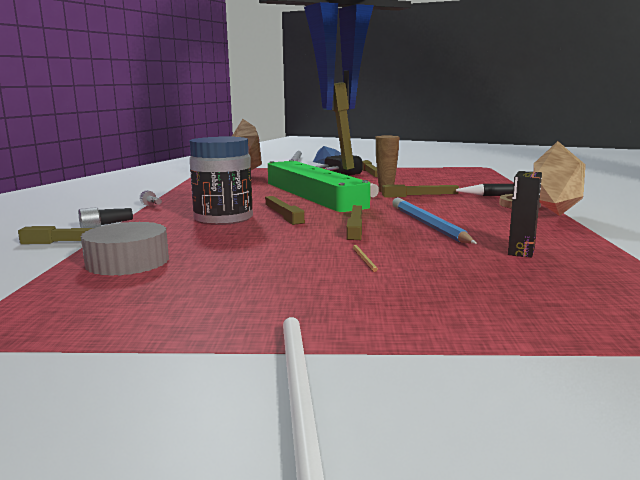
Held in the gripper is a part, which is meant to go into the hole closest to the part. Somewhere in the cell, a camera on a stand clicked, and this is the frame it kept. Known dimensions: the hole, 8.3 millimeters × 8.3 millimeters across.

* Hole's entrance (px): (345, 178)
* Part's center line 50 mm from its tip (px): (341, 113)
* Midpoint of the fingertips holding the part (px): (338, 109)
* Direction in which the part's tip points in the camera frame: [0.15, 0.93, 0.34]
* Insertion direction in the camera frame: [0.01, 0.96, 0.27]

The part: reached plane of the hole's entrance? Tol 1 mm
No
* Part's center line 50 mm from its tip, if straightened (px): (348, 112)

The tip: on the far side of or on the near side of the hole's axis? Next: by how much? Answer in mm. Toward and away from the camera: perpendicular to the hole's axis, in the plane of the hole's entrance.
Hard to tell from this view: somewhere between 18.0 mm to the near side and 5.0 mm to the far side. I'd look again from closer, or from another side.

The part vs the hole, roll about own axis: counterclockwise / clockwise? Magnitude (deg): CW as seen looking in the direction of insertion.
Unclear from this view: probably between 44 deg clockwise and 11 deg counterclockwise. A closer look or another angle would help.

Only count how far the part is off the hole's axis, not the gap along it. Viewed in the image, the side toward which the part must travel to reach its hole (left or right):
Left

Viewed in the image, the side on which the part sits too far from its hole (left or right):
Right

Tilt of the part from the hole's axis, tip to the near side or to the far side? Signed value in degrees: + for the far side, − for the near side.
4

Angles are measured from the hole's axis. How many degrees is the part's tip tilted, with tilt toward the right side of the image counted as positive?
8°

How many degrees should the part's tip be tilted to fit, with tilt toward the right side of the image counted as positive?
-8°

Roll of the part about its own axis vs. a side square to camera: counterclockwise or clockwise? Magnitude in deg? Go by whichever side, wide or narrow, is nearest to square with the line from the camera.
Can't tell exactly from this view: probably between 3 deg clockwise and 53 deg counterclockwise. A closer look or another angle would help.
